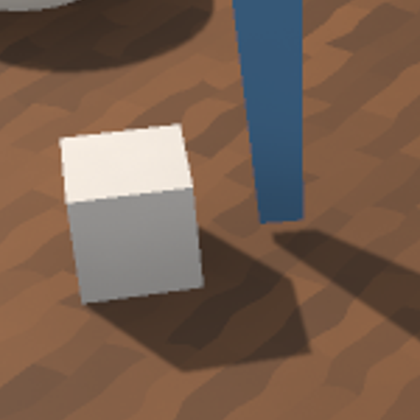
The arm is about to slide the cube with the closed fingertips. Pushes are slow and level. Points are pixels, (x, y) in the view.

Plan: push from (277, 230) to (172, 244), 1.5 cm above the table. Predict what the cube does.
It slides, and turns clockwise by about 20° (seen from above).
